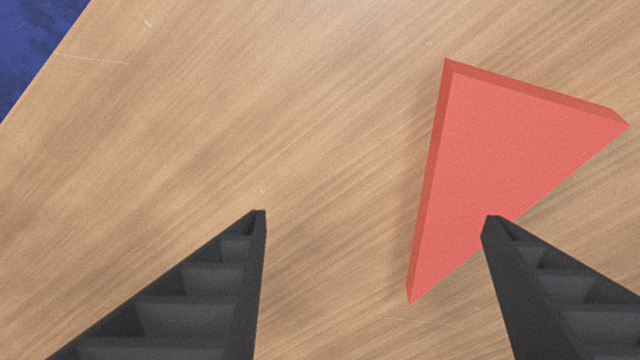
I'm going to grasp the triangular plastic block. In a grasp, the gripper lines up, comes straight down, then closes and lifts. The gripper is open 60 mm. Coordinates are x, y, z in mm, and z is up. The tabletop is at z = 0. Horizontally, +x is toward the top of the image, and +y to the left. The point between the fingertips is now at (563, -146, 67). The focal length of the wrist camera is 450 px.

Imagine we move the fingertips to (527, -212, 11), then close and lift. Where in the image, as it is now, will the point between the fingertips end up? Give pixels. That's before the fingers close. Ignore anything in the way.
(510, 198)

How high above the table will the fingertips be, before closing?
11 mm

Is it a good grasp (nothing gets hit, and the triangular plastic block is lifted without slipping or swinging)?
No

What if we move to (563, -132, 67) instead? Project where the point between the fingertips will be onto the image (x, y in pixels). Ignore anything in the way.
(322, 224)

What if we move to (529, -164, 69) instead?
(423, 309)

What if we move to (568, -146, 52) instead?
(371, 176)

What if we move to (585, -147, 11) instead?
(366, 67)

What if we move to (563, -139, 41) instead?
(345, 168)

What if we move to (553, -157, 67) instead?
(412, 249)

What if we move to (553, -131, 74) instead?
(321, 266)
